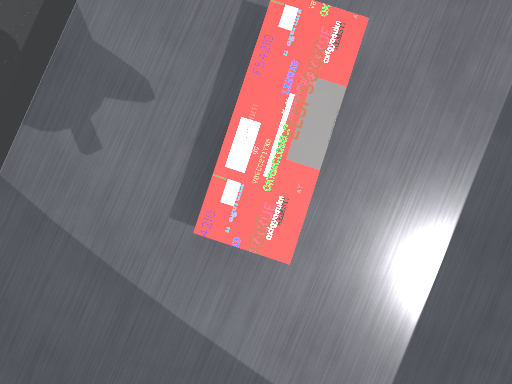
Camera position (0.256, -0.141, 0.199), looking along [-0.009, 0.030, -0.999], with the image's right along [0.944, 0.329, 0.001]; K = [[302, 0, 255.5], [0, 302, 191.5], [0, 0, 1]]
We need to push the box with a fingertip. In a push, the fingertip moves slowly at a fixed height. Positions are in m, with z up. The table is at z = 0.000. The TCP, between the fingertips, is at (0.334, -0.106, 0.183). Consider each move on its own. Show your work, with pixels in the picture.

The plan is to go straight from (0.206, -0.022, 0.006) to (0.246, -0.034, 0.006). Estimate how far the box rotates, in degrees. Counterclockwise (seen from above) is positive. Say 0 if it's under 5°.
Center of mass: (280, 129)
Path: (244, 4) to (294, 41)
Looking along the push, its line passes 0.053 m left of the center of mass.
Pushing on the left turns it clockwise.
Answer: -17

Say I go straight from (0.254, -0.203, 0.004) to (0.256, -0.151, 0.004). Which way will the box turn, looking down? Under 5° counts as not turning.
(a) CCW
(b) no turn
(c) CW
Center of mass: (280, 129)
Path: (221, 290) to (250, 215)
Looking along the push, its line passes 0.002 m right of the center of mass.
That leaves almost no lever to turn it.
Answer: b
